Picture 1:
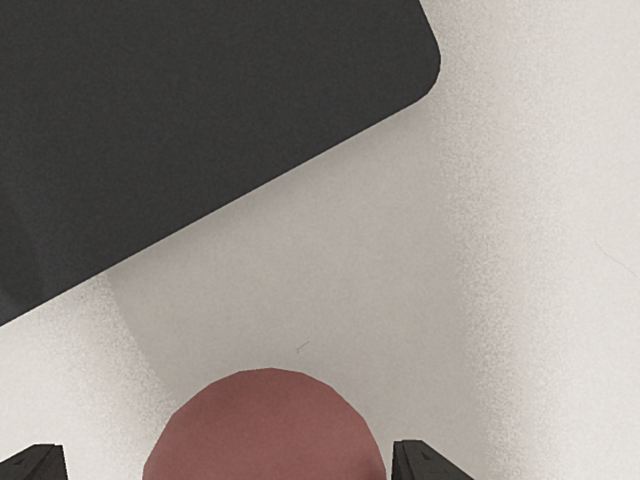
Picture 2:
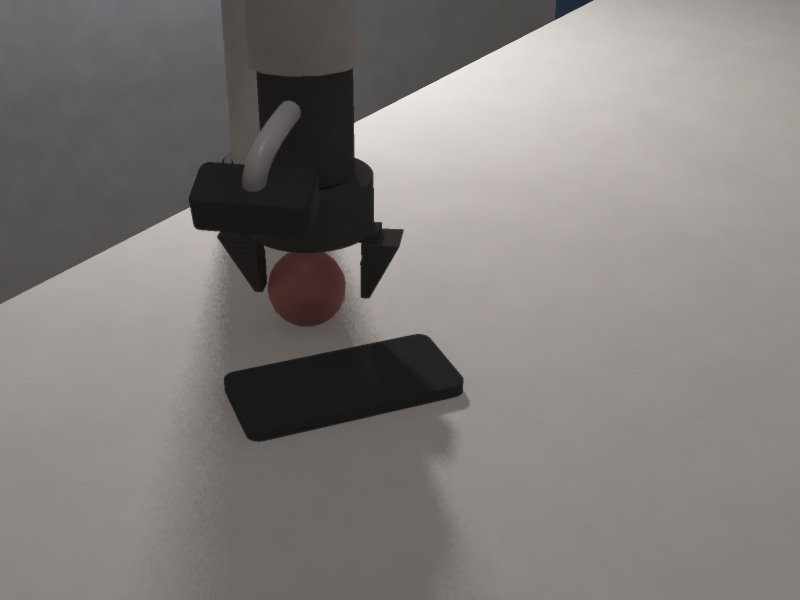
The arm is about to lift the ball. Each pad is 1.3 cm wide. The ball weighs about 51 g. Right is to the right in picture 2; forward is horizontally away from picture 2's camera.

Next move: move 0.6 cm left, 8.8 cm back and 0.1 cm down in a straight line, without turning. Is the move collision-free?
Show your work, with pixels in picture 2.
Path of the gripper's tip: (313, 290) to (293, 359)
Height above the table: 3.1 cm to 3.0 cm
Nothing is in the way.
Answer: Yes
